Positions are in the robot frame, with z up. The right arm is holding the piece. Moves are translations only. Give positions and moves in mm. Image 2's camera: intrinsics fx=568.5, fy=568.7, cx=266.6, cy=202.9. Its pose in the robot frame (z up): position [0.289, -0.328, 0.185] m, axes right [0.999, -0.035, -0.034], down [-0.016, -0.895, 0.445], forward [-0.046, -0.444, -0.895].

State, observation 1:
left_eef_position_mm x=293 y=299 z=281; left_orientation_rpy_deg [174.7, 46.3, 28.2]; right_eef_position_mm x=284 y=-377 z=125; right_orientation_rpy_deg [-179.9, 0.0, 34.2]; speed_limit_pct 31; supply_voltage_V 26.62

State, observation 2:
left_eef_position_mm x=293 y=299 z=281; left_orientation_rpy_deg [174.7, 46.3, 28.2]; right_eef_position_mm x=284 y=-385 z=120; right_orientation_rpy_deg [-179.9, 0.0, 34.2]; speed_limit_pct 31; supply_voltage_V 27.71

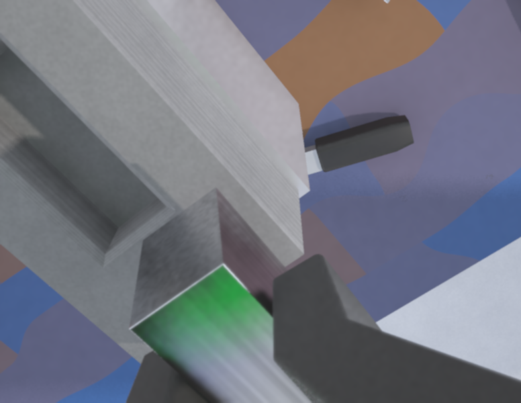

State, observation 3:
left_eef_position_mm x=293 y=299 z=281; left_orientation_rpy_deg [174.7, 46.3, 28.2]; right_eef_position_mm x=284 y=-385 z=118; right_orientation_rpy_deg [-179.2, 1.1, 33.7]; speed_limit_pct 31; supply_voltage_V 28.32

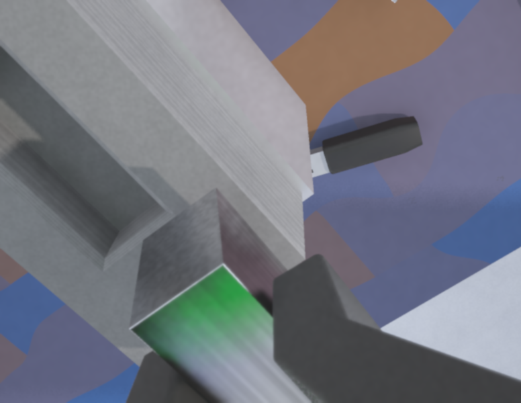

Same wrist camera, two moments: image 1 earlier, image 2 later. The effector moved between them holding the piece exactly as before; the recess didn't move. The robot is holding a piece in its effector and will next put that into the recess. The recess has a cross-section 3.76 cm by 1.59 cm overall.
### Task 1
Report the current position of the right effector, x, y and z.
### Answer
x=284 y=-385 z=118
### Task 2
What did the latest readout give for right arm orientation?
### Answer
[-179.2, 1.1, 33.7]
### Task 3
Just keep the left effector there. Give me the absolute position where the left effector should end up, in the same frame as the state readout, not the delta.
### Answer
x=293 y=299 z=281
